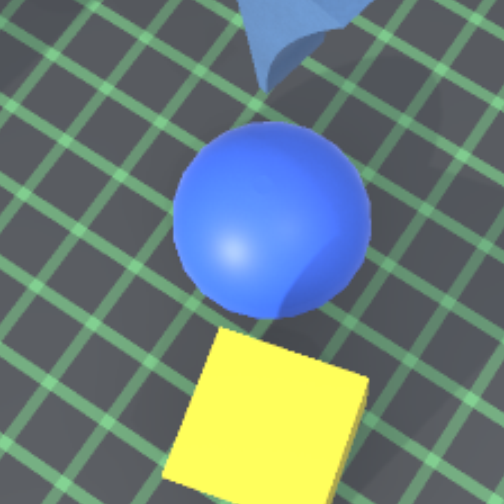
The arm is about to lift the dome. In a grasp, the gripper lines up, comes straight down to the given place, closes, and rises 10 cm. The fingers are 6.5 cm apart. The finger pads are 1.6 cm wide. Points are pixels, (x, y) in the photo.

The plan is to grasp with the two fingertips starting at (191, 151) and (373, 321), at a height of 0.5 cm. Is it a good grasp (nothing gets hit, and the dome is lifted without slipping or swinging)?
Yes
